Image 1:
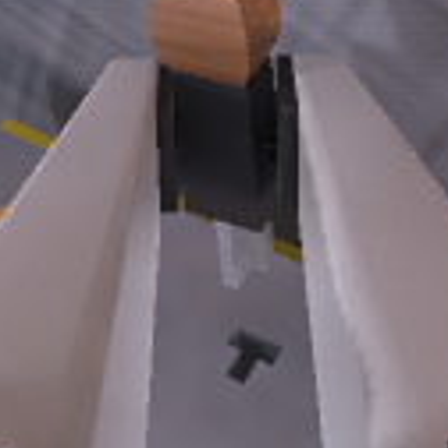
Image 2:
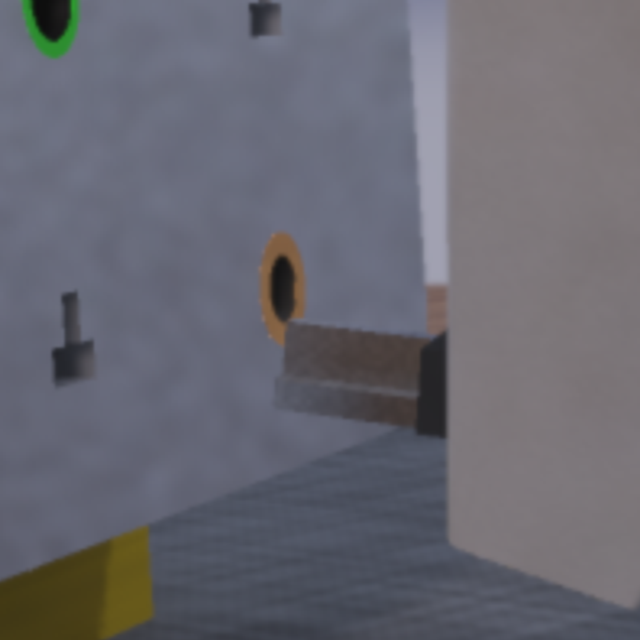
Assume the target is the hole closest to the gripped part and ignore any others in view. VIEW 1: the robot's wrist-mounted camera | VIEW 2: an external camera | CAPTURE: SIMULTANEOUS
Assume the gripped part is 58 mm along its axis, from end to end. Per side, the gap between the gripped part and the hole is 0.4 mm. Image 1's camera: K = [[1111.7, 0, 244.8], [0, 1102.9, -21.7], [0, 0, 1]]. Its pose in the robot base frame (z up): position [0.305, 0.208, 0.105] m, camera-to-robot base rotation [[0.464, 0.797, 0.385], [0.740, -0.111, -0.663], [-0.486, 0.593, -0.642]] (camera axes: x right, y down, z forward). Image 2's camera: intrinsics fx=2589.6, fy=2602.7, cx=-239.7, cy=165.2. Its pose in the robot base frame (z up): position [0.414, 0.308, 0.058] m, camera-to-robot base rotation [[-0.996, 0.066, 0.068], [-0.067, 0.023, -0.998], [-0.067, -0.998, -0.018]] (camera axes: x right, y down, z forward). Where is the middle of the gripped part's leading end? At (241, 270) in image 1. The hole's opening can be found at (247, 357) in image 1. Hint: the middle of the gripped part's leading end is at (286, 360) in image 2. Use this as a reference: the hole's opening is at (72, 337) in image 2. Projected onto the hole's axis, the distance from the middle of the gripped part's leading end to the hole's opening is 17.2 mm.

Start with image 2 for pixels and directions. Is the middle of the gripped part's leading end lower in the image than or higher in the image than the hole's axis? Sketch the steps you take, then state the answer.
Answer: Tip at (286, 360), hole at (72, 337)
Gap along the axis ≈ 17.2 mm
Pushed straight in, it lands at (83, 360)
Its miss has a component of 22.8 px toward the bottom of the picture
Scale that way ≈ 12.75 px/mm
Offset = 22.8 / 12.75 = 1.8 mm
So: lower
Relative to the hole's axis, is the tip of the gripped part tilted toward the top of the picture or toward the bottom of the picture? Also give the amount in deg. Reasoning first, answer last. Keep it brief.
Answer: Tip at (286, 360)
10 mm back along its center line: (419, 377)
If it were straight, that would be at (414, 359)
The difference has a component of 17.6 px toward the bottom of the picture
At about 13.7 px/mm, that's 17.6 / 13.7 = 1.3 mm
Its back end leans asin(1.3 / 10) = 7° that way, so its tip points toward the top of the picture
So: 7° up
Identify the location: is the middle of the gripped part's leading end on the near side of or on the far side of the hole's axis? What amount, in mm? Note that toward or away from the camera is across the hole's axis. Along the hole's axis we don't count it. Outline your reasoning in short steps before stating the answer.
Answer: Image 2: tip at (286, 360), hole at (72, 337)
Image 1: tip at (241, 270), hole at (247, 357)
Let g be the gap along the axis, d the offset away from image 2's camera, and s the offset downward in image 2
s ≈ 1.8 mm
In image 2 it looks 16.0 mm out along the axis: 0.89 g + 0.46 d = 16.0
In image 1 it looks -0.3 mm across the axis (right is positive): -0.79 d + 0.61 s = -0.3
Solving: g = 17.1 mm, d = 1.8 mm
So: 1.8 mm to the far side
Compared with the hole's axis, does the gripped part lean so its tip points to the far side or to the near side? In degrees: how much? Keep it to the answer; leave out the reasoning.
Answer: 9° to the near side
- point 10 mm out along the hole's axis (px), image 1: (245, 318)
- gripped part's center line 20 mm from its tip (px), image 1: (228, 148)
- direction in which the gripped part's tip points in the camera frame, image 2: [-0.89, -0.09, 0.44]
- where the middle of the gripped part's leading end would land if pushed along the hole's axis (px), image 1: (244, 341)
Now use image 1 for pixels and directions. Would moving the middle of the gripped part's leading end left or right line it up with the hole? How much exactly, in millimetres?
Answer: 0.3 mm right
